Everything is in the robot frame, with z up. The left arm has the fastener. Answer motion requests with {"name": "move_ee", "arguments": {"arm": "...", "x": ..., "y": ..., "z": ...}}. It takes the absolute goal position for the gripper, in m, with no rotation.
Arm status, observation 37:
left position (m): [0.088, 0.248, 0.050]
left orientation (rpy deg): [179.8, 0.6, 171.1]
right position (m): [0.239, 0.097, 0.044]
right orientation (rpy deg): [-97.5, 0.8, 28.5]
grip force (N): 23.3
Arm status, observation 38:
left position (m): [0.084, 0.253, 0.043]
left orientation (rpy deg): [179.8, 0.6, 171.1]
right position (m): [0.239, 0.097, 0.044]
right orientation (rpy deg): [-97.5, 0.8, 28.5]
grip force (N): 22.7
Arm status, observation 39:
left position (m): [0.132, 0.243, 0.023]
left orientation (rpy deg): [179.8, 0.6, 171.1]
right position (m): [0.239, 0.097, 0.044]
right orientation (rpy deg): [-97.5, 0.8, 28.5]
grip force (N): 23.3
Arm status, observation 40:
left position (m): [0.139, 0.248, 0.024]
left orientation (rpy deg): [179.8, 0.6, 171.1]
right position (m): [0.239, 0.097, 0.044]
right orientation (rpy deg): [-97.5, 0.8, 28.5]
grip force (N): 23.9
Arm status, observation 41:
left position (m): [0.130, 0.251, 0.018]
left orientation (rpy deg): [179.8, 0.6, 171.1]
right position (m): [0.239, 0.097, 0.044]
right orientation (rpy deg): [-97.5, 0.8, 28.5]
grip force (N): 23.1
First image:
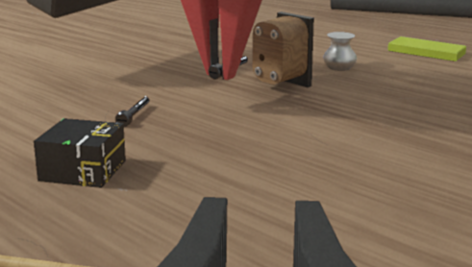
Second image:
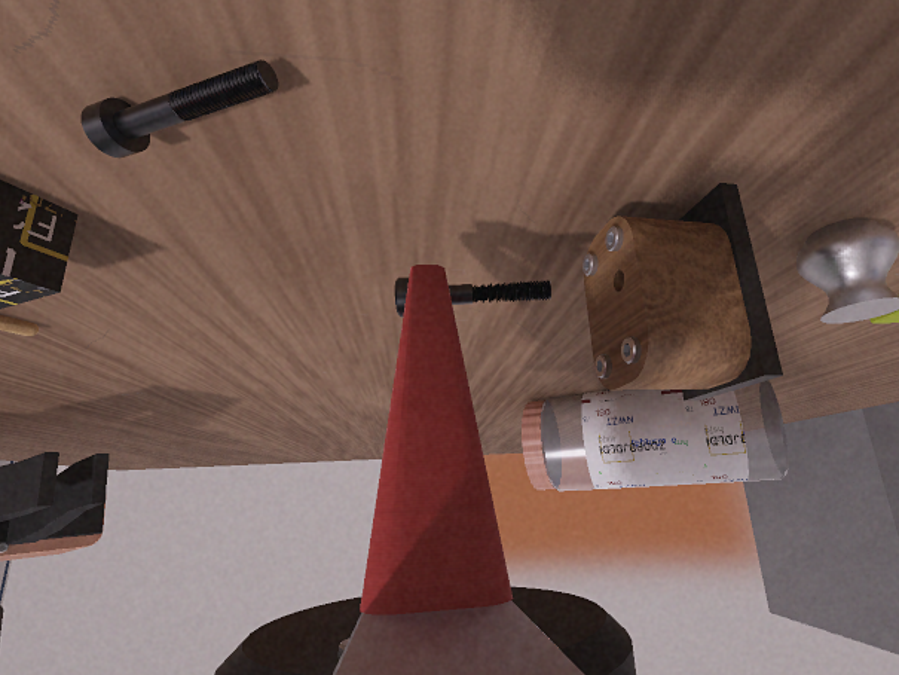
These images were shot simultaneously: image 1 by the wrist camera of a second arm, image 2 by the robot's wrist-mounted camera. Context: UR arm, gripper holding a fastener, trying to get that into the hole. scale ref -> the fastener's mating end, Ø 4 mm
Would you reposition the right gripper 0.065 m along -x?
{"name": "move_ee", "arguments": {"arm": "right", "x": 0.174, "y": 0.097, "z": 0.044}}
